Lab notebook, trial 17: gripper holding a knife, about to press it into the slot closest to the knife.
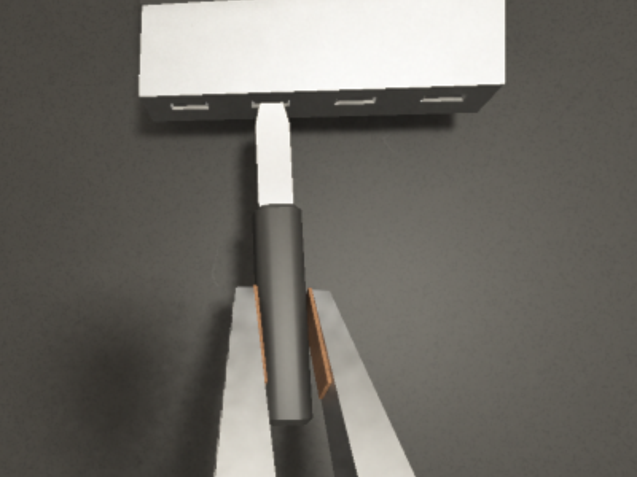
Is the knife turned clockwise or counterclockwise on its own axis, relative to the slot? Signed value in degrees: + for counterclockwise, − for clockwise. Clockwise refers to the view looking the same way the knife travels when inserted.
-5
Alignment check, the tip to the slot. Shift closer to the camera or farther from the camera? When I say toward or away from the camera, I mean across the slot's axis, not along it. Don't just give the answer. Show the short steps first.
Tip at (271, 104), slot at (270, 103)
Gap along the axis ≈ 3.1 mm
Pushed straight in, it lands at (271, 95)
Its miss has a component of 8.4 px closer to the camera
Scale that way ≈ 1.49 px/mm
Offset = 8.4 / 1.49 = 5.6 mm
Answer: farther
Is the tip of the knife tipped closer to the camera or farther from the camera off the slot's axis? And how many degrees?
5° farther
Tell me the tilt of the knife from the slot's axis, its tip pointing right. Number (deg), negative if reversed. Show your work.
Tip at (271, 104)
50 mm back along its center line: (277, 242)
If it were straight, that would be at (267, 245)
The difference has a component of 9.8 px right
At about 2.95 px/mm, that's 9.8 / 2.95 = 3.3 mm
Its tail end leans asin(3.3 / 50) = 4° that way, so its tip points left
Answer: -4
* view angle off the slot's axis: 62°
